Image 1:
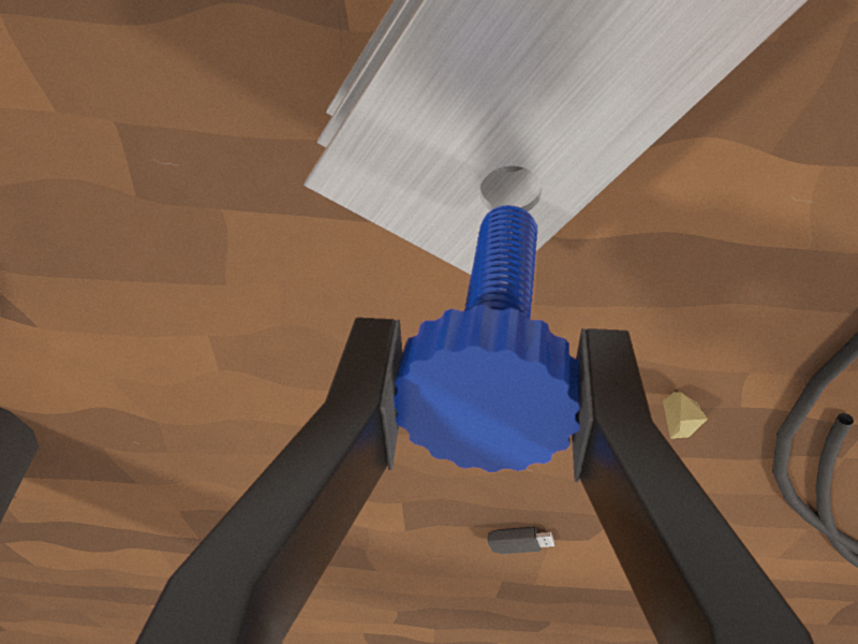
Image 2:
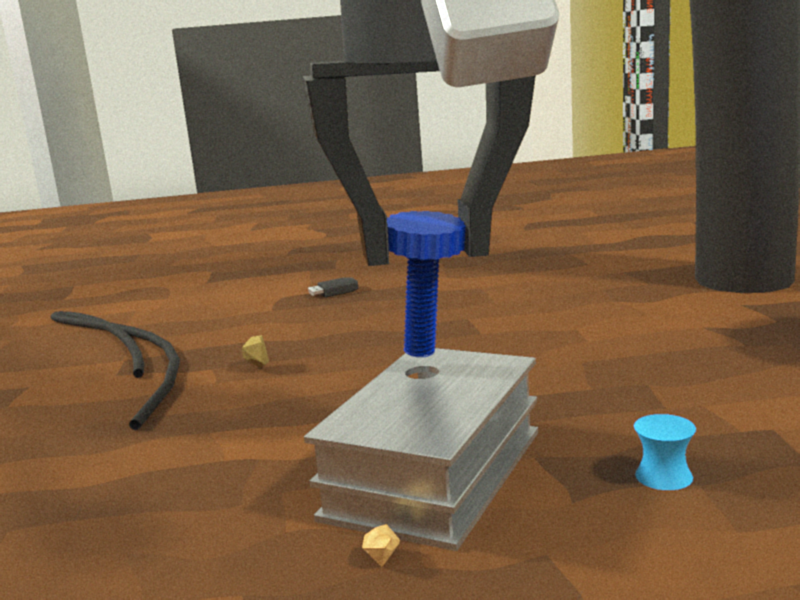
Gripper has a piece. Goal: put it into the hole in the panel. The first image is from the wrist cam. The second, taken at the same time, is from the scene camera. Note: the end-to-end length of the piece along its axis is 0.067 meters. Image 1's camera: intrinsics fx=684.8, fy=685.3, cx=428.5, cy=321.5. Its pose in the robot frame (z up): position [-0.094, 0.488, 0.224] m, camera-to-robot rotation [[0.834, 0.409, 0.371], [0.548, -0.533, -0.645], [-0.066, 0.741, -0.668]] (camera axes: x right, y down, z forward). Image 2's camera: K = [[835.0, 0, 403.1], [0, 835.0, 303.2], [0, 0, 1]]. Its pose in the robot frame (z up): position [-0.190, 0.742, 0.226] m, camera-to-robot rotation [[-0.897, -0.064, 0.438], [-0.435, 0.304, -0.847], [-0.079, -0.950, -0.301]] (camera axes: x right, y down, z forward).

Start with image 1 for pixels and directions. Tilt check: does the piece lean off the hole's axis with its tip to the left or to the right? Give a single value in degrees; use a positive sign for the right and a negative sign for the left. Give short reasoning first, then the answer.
Tip at (508, 228)
50 mm back along its center line: (491, 356)
If it were straight, that would be at (511, 372)
The difference has a component of 19.6 px to the left
At about 4.52 px/mm, that's 19.6 / 4.52 = 4.3 mm
Its rear end leans asin(4.3 / 50) = 5° that way, so its tip points to the right
Answer: 5
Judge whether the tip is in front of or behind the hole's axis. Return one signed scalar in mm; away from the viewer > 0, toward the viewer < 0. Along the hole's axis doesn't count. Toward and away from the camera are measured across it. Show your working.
Image 1: tip at (508, 228), hole at (510, 191)
Image 2: tip at (419, 351), hole at (422, 372)
Let g be the gap along the axis, d the offset away from image 1's camera, and s the offset to the right in image 1
s ≈ -0.7 mm
In image 1 it looks 9.8 mm out along the axis: 0.6 g + 0.8 d = 9.8
In image 2 it looks 10.5 mm out along the axis: 0.93 g + 0.37 d - 0.08 s = 10.5
Solving: g = 9.1 mm, d = 5.5 mm
Answer: 5.5
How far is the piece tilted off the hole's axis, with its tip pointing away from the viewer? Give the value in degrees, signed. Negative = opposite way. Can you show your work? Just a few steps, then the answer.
If it were straight, the piece would be seen about 40° from end-on
It's seen about 34° from end-on
Its rear end leans 40 - 34 = 6° toward the viewer, so its tip points away from the viewer
Answer: 6
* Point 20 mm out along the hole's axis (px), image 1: (511, 239)
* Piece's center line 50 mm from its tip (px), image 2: (423, 256)
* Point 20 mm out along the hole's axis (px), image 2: (419, 334)
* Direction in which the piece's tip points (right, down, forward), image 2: [-0.03, 0.92, 0.38]
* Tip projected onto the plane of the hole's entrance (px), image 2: (420, 368)
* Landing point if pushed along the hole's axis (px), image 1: (508, 207)
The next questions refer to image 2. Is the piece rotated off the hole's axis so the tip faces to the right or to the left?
Left
